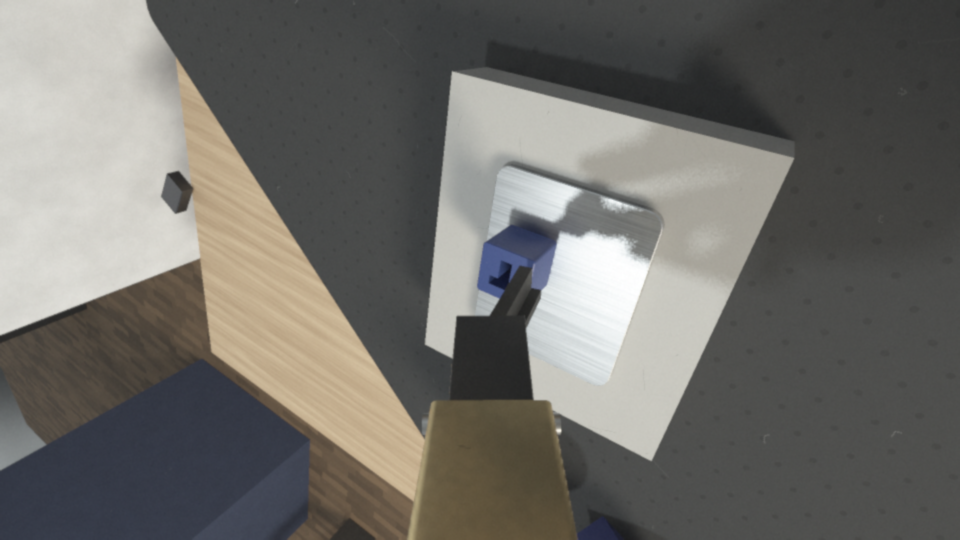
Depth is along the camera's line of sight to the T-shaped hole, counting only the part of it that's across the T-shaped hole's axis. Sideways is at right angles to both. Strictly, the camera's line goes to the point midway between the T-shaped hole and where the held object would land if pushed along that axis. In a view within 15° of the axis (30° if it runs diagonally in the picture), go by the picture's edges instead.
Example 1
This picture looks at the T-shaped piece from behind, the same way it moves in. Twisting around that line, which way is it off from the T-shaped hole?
Counterclockwise.
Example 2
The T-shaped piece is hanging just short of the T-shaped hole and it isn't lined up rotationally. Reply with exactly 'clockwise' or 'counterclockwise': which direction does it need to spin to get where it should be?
clockwise
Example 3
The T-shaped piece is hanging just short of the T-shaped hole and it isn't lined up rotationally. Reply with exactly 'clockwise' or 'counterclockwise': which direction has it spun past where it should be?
counterclockwise
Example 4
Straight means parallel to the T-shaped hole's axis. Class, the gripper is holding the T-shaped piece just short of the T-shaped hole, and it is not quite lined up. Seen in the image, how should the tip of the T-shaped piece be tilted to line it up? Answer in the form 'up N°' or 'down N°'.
down 11°
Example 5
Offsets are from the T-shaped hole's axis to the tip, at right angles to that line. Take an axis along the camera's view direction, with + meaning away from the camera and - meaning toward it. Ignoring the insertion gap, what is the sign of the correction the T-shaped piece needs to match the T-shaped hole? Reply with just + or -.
+
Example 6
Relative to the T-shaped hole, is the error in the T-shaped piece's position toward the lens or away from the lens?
Toward the lens
